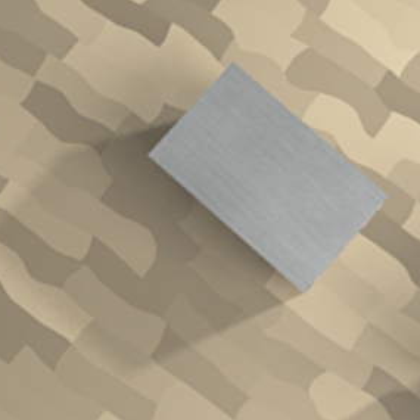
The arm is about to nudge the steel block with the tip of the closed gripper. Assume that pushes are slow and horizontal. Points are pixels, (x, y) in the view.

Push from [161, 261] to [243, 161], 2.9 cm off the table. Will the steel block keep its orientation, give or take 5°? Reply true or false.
false
